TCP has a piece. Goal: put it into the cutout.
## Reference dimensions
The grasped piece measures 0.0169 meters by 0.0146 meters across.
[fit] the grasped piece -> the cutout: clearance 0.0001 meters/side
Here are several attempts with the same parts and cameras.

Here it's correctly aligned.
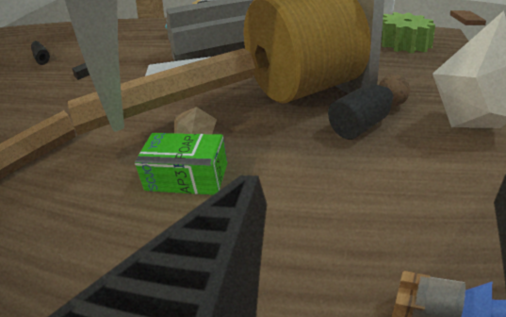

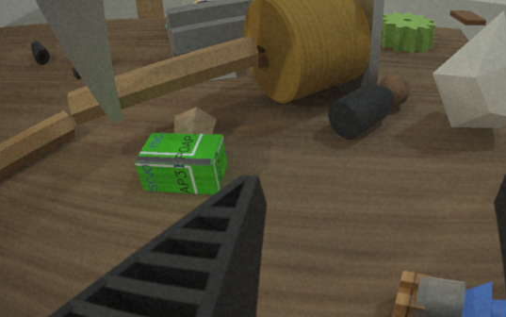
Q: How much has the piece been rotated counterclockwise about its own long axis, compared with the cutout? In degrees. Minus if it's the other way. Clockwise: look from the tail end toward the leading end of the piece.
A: 8
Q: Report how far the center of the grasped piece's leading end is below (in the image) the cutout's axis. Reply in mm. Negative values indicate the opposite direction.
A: -5.8
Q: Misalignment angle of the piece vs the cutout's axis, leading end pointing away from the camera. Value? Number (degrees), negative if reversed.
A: -8
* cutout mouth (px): [261, 59]
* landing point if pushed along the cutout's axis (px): [266, 46]

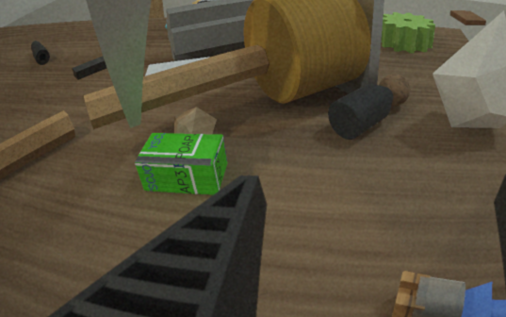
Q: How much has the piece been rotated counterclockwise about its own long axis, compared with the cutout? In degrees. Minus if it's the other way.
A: 0
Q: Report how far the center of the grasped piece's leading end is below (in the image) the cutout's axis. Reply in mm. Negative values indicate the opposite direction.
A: -0.1
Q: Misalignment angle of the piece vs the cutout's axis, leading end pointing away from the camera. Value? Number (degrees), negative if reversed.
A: 0
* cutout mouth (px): [261, 59]
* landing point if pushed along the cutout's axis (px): [261, 58]

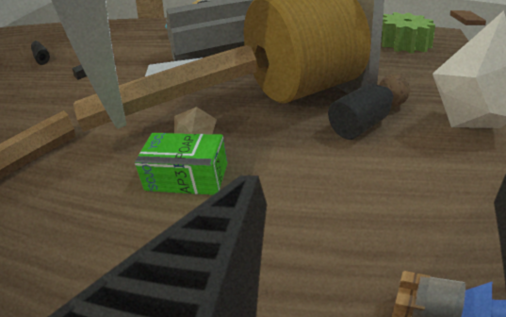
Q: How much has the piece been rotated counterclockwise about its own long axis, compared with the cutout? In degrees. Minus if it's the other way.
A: 16
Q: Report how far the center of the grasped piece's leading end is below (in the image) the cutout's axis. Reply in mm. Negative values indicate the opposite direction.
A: -2.0
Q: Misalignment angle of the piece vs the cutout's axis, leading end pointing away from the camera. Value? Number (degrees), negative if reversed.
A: -7
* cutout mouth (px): [261, 59]
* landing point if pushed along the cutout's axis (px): [261, 55]
